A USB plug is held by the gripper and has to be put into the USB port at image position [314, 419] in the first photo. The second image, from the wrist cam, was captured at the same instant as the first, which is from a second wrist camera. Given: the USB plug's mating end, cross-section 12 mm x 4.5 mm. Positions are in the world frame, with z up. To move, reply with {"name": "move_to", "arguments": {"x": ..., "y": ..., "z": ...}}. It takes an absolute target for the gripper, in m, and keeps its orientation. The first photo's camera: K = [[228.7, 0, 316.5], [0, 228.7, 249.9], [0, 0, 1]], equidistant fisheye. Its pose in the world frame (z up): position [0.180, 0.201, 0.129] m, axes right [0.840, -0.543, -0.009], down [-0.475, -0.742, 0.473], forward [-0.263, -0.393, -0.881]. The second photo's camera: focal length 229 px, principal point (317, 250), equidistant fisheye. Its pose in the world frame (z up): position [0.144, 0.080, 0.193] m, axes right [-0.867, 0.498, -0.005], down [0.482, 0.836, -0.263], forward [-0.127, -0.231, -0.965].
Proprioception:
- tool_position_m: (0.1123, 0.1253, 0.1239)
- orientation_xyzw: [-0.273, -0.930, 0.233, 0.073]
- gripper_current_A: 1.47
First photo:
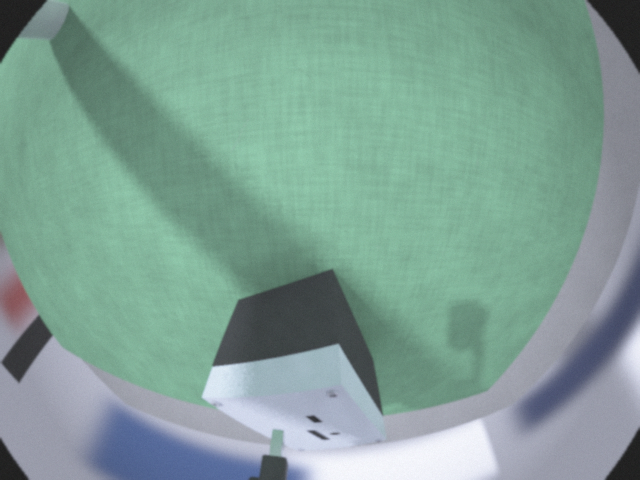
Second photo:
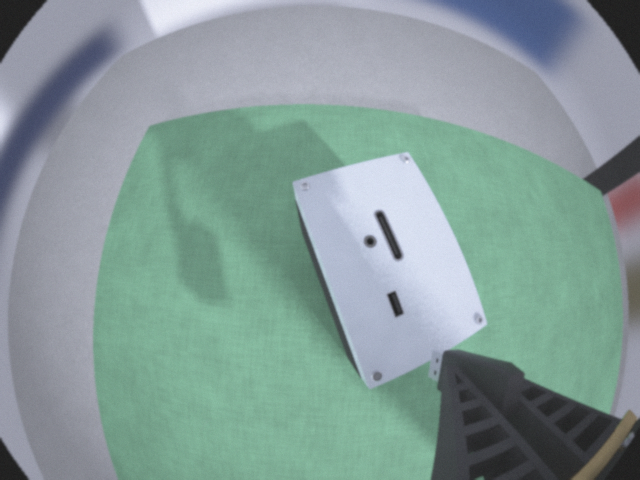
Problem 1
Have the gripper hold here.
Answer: {"name": "move_to", "arguments": {"x": 0.1123, "y": 0.1253, "z": 0.1239}}
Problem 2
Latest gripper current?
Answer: 1.47 A
